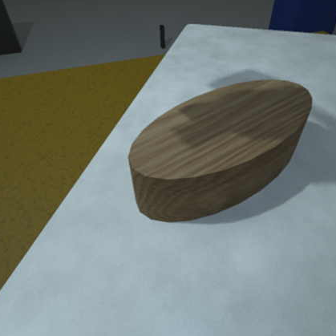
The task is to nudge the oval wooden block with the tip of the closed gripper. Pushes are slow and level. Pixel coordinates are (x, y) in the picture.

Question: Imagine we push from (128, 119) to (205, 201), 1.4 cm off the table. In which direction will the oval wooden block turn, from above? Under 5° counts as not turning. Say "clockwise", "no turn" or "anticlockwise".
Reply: anticlockwise
